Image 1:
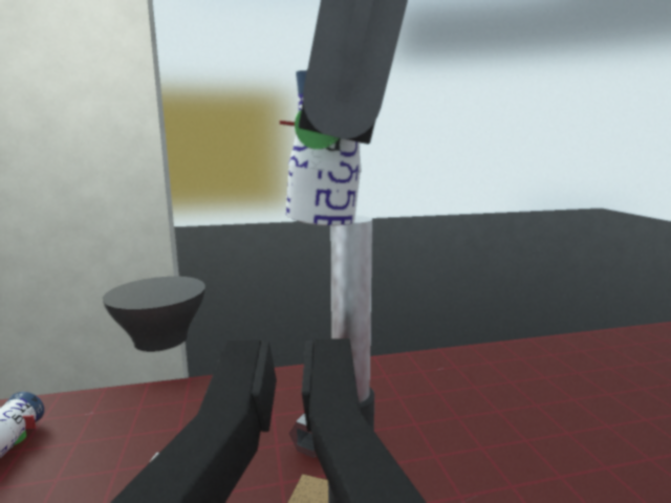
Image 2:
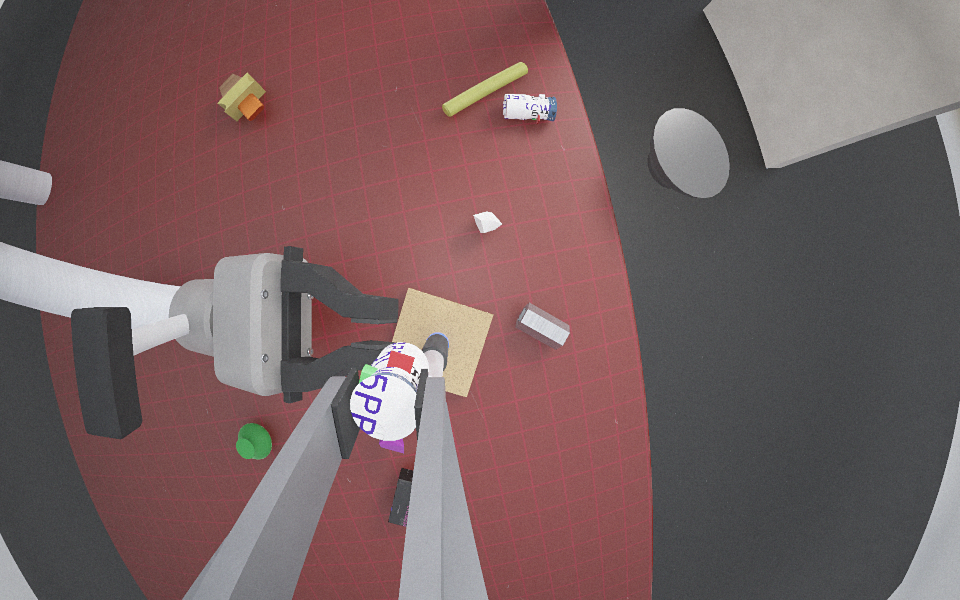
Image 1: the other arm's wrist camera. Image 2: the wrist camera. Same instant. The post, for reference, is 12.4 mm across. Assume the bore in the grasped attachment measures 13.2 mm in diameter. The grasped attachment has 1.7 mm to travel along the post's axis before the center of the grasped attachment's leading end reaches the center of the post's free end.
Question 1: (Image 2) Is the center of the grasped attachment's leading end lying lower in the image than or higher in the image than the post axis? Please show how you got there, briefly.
Leading end at (402, 367), post at (423, 390)
Gap along the axis ≈ 1.7 mm
Pushed straight on, it lands at (403, 366)
Its miss has a component of 23.4 px toward the top of the picture
Scale that way ≈ 2.59 px/mm
Offset = 23.4 / 2.59 = 9.0 mm
Answer: Higher

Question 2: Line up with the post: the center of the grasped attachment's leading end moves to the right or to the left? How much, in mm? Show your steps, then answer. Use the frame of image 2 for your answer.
Leading end at (402, 367), post at (423, 390)
Gap along the axis ≈ 1.7 mm
Pushed straight on, it lands at (403, 366)
Its miss has a component of 19.8 px to the left
Scale that way ≈ 2.64 px/mm
Offset = 19.8 / 2.64 = 7.5 mm
Answer: Right, 7.5 mm

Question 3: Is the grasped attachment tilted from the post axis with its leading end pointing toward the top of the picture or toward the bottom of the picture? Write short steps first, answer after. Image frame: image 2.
Leading end at (402, 367)
30 mm back along its center line: (389, 398)
If it were straight, that would be at (389, 388)
The difference has a component of 10.6 px toward the bottom of the picture
At about 3.27 px/mm, that's 10.6 / 3.27 = 3.2 mm
Its tail end leans asin(3.2 / 30) = 6° that way, so its leading end points toward the top of the picture
Answer: Up
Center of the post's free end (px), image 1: (351, 218)
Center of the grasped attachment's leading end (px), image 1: (320, 218)
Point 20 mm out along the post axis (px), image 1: (351, 150)
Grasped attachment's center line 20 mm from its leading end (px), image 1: (327, 145)
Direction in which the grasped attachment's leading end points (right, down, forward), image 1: [-0.10, 0.97, 0.23]
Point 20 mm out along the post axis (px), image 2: (419, 406)
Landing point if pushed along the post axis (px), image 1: (320, 223)

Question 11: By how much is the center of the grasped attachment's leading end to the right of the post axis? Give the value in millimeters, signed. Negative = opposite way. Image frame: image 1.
-9.0

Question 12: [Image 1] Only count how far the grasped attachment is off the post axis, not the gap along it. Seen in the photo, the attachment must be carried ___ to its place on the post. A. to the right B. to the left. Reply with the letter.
A
